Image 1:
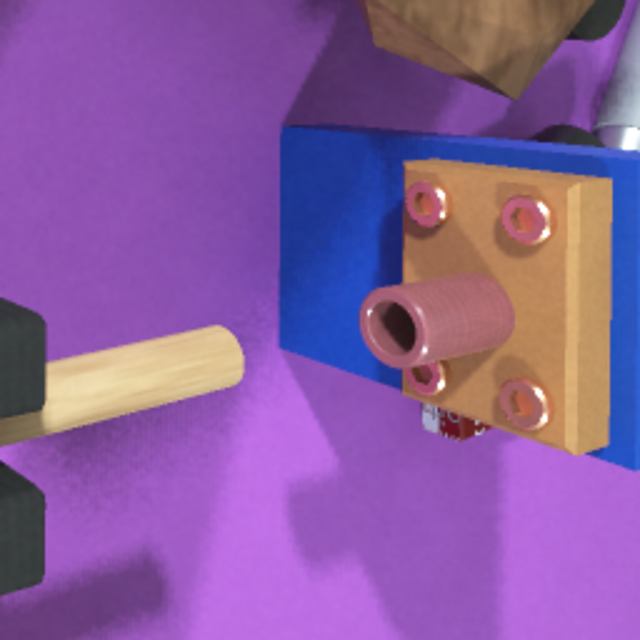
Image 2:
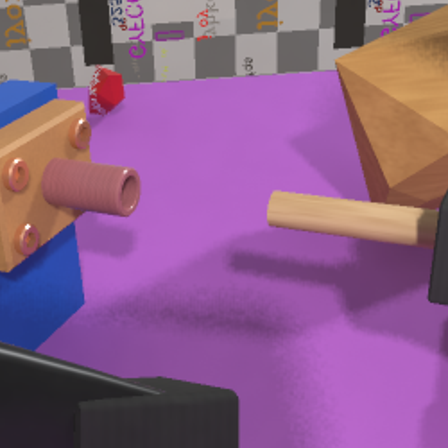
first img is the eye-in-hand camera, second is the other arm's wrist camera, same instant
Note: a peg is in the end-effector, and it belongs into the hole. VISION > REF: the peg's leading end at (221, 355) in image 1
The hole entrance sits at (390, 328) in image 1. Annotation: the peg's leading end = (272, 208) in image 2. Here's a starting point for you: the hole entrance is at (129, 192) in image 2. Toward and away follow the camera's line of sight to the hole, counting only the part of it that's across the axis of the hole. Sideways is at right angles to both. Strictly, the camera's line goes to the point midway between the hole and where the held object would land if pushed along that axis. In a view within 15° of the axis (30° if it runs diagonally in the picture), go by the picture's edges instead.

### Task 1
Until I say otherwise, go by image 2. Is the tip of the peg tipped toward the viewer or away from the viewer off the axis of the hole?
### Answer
Toward

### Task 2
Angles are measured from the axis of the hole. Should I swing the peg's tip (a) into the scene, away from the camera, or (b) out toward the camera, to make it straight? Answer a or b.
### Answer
a

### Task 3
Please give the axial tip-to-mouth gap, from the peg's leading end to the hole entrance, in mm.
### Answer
32

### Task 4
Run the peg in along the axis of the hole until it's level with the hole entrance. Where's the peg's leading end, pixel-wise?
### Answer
(125, 187)

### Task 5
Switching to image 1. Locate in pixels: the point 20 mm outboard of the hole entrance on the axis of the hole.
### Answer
(283, 349)

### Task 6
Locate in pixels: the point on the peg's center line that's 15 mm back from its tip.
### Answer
(117, 380)

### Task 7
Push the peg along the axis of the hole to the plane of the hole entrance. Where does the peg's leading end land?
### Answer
(404, 319)

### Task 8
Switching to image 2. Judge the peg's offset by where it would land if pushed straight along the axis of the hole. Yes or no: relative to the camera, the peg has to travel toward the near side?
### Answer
No

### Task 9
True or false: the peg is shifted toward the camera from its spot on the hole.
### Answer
True

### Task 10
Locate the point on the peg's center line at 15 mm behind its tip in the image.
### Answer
(352, 218)

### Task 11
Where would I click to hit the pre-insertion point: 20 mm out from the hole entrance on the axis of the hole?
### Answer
(217, 205)

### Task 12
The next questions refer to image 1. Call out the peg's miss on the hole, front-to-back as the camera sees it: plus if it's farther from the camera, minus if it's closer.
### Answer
-2 mm

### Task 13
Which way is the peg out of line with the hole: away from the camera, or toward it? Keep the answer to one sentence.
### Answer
It is out of line toward the camera.
